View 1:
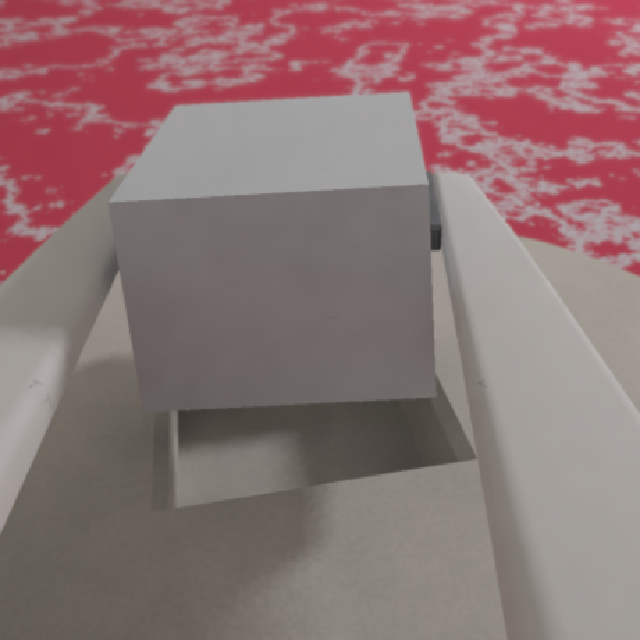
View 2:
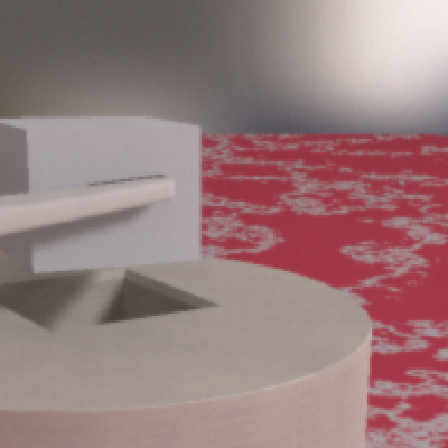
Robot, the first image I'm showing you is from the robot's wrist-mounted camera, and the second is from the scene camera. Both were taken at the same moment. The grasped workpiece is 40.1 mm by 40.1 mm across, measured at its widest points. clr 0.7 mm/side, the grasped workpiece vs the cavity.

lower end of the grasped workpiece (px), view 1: (299, 323)
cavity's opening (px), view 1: (298, 385)
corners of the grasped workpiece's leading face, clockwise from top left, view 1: (197, 268), (416, 256), (436, 397), (143, 412)
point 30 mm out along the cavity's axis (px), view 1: (290, 216)
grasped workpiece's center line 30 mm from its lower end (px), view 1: (282, 146)
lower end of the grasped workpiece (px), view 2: (93, 252)
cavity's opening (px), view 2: (93, 296)
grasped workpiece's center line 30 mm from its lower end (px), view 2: (89, 127)
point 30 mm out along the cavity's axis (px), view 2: (91, 176)
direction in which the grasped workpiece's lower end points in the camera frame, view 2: [-0.01, 0.97, 0.25]
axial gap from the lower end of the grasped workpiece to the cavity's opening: 11 mm
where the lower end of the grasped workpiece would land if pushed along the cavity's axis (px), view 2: (94, 297)
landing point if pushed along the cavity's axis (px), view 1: (302, 384)

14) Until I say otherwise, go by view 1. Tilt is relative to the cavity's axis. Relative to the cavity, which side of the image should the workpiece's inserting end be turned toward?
Left

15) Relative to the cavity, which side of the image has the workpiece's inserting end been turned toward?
Right

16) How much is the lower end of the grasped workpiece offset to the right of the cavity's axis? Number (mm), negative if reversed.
1

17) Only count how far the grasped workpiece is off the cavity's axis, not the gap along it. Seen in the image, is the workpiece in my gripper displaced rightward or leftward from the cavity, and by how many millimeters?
Rightward, 1 mm

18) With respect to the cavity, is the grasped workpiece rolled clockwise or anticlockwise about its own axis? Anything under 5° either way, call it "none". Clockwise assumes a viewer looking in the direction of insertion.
clockwise

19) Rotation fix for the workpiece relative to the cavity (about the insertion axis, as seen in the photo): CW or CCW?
CCW

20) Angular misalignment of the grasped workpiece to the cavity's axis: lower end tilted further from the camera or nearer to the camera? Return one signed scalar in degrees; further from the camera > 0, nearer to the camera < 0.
0
